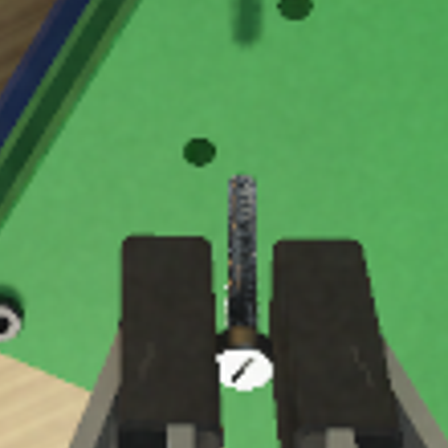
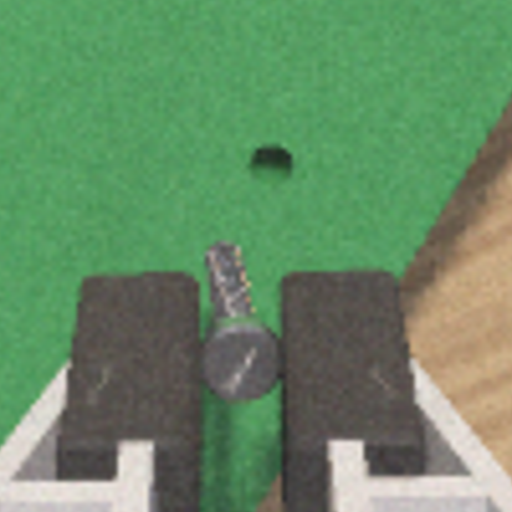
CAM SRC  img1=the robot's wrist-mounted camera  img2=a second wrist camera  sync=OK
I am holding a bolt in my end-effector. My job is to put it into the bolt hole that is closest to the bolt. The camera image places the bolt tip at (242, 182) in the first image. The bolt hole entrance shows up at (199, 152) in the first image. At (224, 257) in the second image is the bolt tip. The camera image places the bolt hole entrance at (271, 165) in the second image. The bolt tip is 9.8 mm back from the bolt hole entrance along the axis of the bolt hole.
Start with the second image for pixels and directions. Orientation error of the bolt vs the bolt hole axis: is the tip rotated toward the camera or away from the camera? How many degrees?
8° away
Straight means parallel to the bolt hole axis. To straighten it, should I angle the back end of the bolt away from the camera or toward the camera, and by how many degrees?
Away from the camera, 8 degrees
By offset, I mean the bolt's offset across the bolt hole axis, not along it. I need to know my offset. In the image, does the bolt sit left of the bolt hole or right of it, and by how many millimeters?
Left of it, 4 mm
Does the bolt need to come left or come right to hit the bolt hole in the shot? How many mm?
Right, 4 mm
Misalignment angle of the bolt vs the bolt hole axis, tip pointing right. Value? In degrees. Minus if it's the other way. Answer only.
-3
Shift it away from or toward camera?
Toward
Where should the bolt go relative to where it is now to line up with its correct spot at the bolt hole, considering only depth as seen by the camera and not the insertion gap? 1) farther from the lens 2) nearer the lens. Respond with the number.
2
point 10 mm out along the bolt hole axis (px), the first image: (202, 212)
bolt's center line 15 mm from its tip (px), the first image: (242, 302)
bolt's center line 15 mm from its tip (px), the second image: (235, 326)
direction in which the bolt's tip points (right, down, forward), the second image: [-0.05, -0.41, 0.91]
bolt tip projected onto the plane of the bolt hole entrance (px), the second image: (224, 204)
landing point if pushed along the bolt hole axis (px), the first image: (236, 125)
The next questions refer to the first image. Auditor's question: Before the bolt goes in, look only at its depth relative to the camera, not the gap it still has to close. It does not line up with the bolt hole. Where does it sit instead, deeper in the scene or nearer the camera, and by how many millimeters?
Nearer the camera, 3 mm
